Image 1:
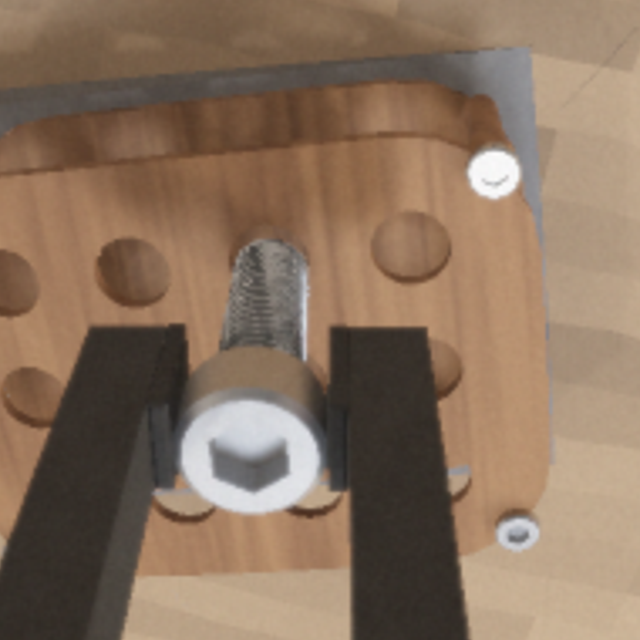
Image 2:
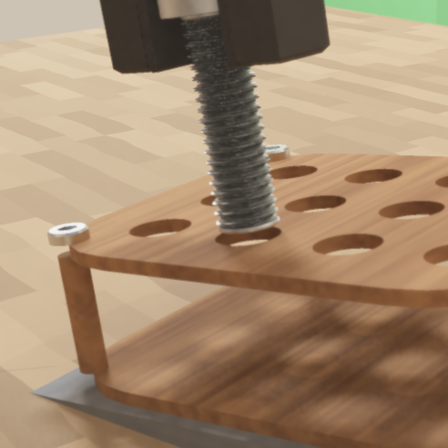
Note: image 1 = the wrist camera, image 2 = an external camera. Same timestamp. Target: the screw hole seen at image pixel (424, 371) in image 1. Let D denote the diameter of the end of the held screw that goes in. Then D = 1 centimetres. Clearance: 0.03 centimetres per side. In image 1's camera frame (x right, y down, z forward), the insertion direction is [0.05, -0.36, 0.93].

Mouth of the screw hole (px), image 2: (229,198)
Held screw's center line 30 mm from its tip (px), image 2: (216,31)
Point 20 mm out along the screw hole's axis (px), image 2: (214,85)
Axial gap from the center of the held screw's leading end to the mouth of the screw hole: 1 mm
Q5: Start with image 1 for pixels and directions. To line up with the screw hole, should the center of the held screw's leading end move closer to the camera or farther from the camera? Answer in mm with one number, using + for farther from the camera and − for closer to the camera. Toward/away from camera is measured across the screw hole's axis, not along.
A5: 14
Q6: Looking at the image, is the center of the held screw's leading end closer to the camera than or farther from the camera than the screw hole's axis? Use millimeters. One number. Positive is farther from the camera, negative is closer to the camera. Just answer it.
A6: -14
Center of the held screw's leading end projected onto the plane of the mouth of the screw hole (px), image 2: (249,233)
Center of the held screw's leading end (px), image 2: (248,226)
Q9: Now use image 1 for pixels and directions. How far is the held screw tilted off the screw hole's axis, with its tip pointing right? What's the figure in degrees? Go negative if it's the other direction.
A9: -3
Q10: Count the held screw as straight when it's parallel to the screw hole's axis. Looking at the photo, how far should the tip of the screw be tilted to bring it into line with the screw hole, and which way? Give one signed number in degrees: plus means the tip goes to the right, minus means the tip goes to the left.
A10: 3°
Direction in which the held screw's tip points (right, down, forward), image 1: [0.00, -0.36, 0.93]
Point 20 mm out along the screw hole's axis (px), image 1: (427,455)
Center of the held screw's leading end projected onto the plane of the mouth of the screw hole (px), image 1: (271,266)
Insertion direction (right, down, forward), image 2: [0.12, 0.93, 0.35]
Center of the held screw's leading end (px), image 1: (270,270)
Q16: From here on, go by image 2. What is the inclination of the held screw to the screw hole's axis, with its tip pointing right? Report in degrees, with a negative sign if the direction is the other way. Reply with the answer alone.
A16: 2
